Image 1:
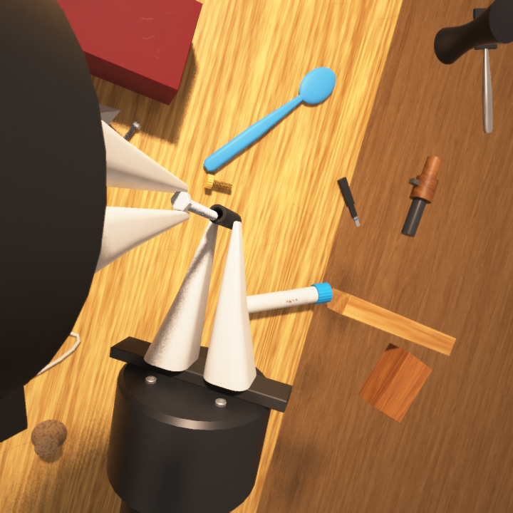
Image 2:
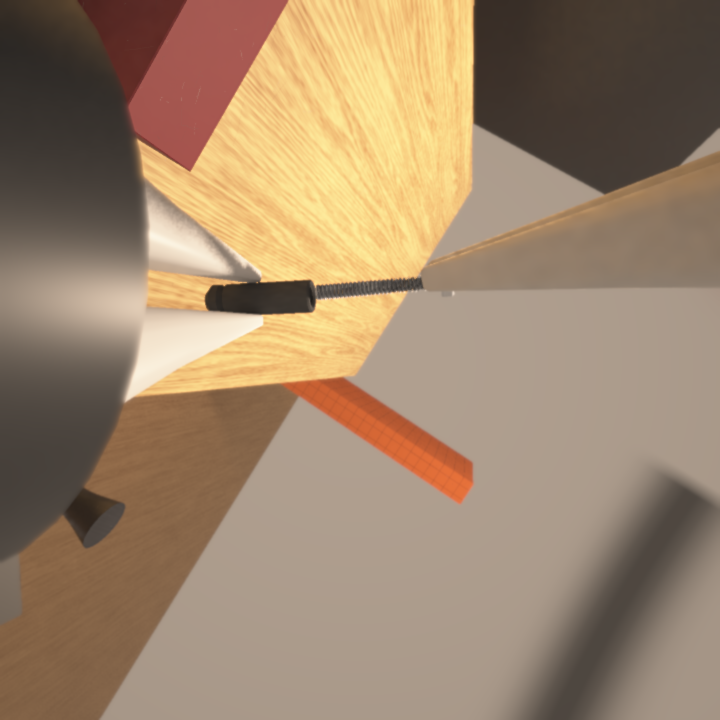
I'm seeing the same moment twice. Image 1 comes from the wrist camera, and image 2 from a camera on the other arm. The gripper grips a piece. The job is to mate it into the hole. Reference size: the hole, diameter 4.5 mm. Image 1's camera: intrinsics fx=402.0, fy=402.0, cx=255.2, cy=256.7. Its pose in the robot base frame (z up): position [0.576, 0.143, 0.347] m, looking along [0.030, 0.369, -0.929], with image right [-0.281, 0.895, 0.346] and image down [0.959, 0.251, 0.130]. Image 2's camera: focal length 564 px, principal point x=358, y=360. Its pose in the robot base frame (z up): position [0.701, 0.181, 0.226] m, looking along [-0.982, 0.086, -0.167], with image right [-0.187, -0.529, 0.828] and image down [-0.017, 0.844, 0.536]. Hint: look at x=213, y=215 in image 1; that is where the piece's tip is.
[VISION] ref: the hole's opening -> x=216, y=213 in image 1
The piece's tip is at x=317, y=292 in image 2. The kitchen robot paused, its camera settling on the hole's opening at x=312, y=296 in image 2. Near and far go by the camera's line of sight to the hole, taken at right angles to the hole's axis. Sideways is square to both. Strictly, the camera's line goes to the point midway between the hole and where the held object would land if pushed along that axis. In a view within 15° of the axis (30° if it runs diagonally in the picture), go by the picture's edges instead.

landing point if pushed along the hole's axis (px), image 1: x=214, y=216

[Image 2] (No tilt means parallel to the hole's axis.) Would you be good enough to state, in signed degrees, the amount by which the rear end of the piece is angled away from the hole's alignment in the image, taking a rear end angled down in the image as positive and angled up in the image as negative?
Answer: -2°
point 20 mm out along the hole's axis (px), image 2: x=394, y=292
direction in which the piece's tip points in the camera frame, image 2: [-0.98, 0.07, 0.17]
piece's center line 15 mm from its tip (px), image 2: x=378, y=287
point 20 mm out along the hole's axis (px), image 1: x=199, y=206

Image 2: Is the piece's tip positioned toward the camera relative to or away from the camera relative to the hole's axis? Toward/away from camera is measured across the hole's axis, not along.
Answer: toward

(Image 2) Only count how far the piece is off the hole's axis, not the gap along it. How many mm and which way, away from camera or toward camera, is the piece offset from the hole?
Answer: 1 mm toward the camera.

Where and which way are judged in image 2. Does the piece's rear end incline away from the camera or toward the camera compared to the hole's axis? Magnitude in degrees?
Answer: away, 1°
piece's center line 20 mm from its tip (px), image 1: x=194, y=207

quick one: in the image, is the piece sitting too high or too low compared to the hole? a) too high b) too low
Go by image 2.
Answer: a

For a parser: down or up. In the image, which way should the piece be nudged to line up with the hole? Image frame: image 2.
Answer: down
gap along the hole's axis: 1 mm
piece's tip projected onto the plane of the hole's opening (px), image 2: x=311, y=292
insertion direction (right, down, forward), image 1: [0.21, 0.03, 0.98]

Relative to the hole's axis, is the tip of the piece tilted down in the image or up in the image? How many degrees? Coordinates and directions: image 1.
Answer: 0°
